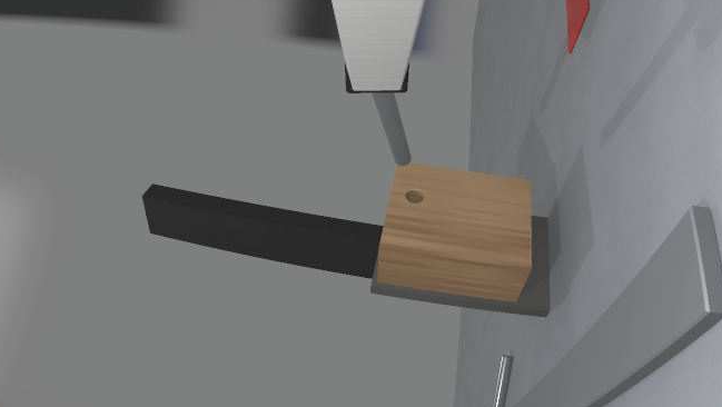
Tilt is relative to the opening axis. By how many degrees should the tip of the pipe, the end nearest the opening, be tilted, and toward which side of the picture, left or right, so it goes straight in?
8° to the left

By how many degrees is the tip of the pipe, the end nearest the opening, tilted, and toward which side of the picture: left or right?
8° to the right

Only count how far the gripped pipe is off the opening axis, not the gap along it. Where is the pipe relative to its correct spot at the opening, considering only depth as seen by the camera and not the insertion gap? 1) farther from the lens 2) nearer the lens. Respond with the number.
1

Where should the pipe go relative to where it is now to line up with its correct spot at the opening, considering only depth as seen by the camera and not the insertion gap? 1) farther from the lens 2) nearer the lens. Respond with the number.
2

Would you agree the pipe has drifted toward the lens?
No

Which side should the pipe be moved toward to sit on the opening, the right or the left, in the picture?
right

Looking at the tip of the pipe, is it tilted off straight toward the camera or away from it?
Away

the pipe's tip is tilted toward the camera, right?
no
